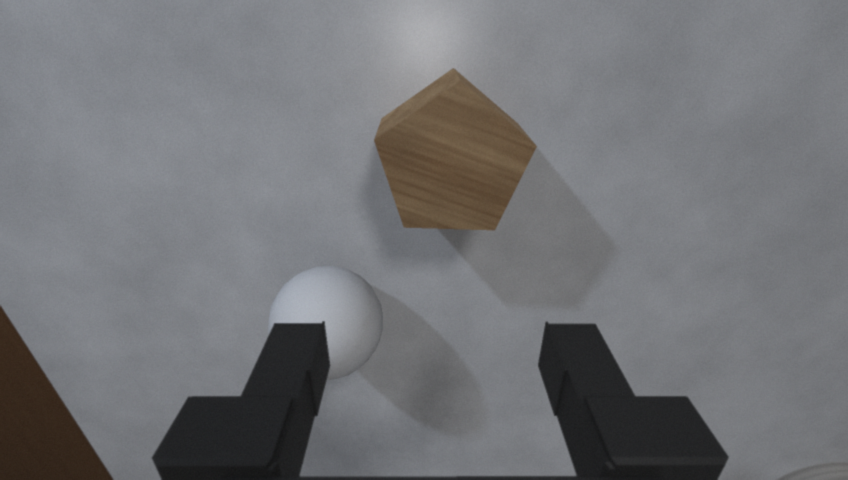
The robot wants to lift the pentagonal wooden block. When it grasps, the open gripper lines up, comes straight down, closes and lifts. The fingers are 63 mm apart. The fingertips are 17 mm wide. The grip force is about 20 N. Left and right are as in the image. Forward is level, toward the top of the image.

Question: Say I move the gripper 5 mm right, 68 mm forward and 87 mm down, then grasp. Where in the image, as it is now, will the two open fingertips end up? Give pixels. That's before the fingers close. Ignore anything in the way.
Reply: [362, 63] and [521, 64]

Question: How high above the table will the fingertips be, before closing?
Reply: 12 mm

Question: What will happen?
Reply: A finger catches its edge, and pushes it aside.
